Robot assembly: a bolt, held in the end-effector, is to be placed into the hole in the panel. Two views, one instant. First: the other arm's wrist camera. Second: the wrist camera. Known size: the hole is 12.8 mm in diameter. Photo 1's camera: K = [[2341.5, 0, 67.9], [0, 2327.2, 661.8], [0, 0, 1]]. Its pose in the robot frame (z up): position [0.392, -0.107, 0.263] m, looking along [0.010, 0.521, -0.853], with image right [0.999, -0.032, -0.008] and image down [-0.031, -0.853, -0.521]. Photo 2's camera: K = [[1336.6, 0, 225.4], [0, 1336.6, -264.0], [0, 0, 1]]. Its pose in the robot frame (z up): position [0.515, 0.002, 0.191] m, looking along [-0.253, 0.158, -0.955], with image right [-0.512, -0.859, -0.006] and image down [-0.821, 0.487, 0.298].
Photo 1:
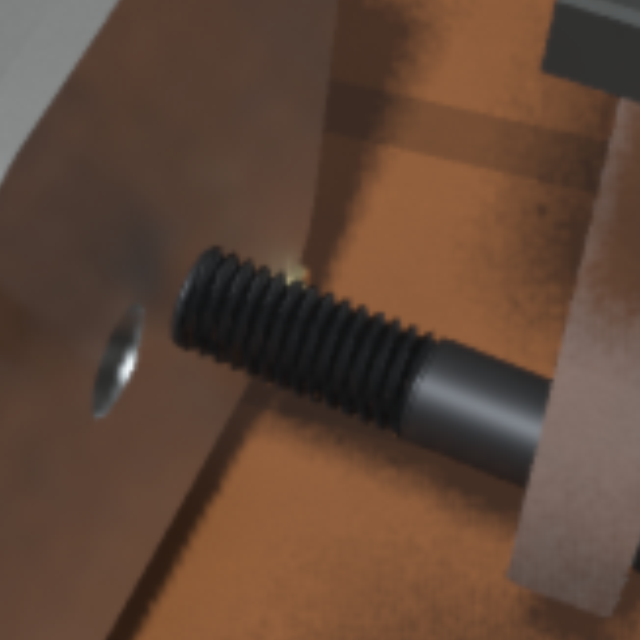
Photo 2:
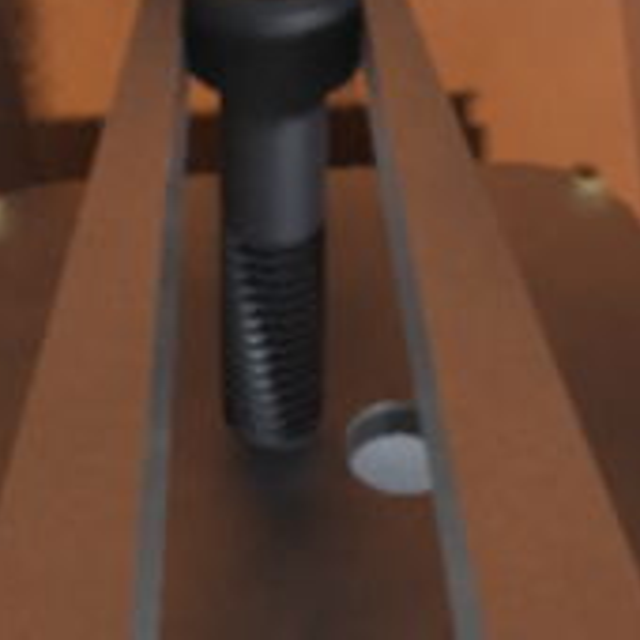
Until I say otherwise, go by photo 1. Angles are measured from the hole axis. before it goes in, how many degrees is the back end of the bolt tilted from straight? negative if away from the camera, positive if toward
+2°

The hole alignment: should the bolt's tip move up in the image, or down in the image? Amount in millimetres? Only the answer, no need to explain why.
9.3 mm down

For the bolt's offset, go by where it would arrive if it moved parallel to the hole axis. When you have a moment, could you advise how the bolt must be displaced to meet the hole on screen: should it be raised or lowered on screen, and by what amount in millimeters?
Lowered, 9.3 mm

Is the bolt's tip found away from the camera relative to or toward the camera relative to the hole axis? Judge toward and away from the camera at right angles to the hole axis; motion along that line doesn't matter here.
Away

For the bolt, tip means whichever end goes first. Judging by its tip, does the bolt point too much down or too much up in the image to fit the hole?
up

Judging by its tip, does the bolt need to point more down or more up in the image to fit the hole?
down
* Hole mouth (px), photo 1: (117, 361)
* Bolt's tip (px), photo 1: (193, 295)
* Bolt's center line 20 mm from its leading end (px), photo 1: (361, 363)
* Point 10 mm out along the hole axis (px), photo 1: (205, 393)
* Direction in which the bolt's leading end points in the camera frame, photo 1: [-0.88, -0.40, 0.25]
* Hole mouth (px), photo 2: (401, 446)
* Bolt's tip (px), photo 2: (272, 410)
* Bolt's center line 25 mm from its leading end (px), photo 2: (272, 227)
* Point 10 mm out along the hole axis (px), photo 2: (399, 374)
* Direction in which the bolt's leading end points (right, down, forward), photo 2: [0.01, 0.95, 0.30]
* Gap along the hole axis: 2.4 mm
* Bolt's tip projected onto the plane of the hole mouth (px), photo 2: (273, 427)
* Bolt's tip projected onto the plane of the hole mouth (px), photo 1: (173, 288)

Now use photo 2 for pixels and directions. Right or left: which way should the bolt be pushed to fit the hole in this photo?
It should be pushed to the right.
